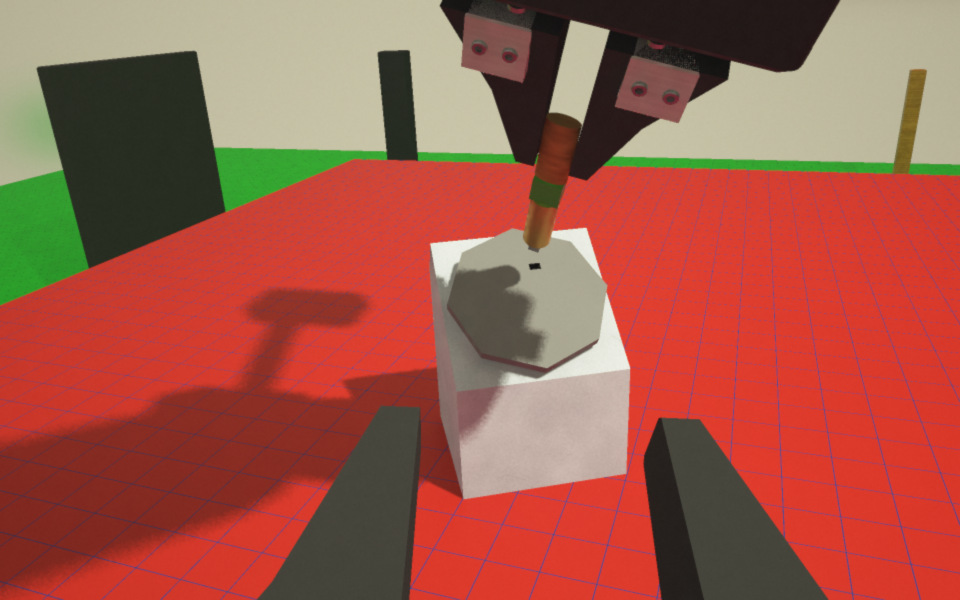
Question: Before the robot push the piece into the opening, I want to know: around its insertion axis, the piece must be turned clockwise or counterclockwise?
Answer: Counterclockwise
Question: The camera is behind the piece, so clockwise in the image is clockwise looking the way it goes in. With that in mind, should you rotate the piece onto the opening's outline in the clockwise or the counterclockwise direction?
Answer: Rotate it in the counterclockwise direction.
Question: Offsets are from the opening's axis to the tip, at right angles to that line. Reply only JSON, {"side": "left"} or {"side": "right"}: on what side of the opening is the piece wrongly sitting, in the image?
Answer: {"side": "left"}
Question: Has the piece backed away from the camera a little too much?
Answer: No
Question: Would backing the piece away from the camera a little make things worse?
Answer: No
